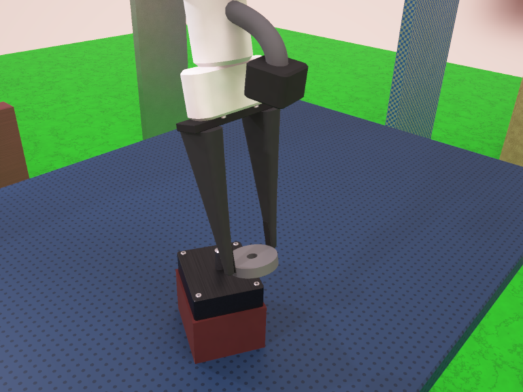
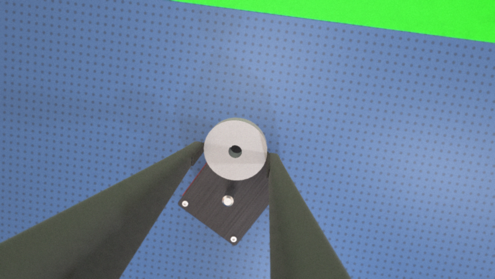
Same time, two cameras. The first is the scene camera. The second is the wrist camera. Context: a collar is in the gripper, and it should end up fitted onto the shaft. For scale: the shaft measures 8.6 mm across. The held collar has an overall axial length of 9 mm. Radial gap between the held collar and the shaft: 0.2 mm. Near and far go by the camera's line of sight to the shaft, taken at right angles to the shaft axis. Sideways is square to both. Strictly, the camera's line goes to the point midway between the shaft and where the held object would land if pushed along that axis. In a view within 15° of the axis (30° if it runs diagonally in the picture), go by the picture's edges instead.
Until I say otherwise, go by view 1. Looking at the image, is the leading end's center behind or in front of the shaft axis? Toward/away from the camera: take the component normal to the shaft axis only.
in front

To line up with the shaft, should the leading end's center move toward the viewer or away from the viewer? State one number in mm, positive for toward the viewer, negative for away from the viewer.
-30.5

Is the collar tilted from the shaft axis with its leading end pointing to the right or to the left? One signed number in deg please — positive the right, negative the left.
8

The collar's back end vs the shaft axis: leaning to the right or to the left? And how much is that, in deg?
left, 8°

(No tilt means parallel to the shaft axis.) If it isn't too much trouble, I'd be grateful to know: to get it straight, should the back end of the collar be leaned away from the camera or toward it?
Toward

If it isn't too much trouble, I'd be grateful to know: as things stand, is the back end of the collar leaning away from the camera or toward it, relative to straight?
Away

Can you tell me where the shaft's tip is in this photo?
(219, 248)

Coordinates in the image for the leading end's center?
(253, 265)

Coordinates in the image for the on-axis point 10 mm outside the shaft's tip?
(219, 239)

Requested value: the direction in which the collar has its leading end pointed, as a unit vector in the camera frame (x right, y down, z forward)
[0.12, 0.93, 0.36]

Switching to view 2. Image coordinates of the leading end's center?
(236, 147)

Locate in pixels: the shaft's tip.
(227, 201)

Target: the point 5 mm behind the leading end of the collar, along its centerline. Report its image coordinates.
(235, 149)

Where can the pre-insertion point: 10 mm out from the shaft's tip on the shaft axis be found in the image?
(225, 207)

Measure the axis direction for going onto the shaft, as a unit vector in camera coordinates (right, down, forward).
[0.03, -0.10, 0.99]

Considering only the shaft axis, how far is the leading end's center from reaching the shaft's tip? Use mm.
4.4 mm

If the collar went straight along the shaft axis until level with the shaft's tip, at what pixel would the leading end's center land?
(237, 146)

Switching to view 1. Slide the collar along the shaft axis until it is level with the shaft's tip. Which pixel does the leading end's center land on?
(253, 269)
